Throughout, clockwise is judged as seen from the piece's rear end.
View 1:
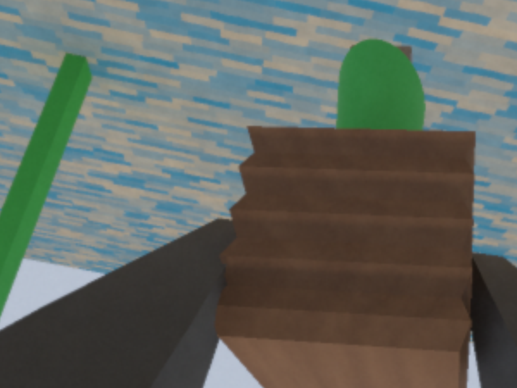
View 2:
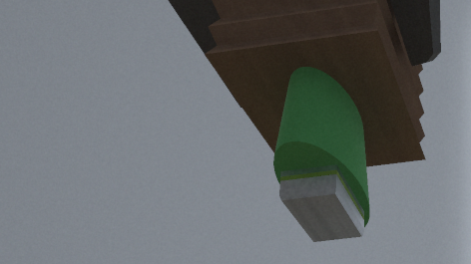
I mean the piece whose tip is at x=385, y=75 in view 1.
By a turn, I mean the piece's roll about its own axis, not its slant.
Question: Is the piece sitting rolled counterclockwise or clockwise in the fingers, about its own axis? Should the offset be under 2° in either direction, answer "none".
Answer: counterclockwise
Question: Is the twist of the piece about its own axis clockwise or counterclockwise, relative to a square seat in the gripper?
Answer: counterclockwise
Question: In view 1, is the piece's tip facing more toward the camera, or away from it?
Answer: away
